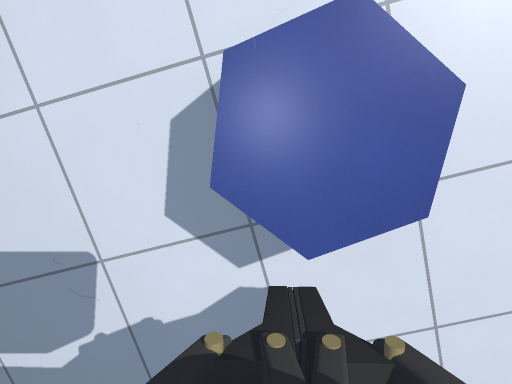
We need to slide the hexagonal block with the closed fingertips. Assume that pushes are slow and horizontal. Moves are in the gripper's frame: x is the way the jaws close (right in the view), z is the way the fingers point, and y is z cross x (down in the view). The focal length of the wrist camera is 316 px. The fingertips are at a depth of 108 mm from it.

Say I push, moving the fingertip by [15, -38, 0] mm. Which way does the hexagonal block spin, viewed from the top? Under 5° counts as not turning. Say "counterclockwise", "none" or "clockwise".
counterclockwise

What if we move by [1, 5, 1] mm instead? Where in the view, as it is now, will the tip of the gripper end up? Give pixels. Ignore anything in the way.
[293, 319]
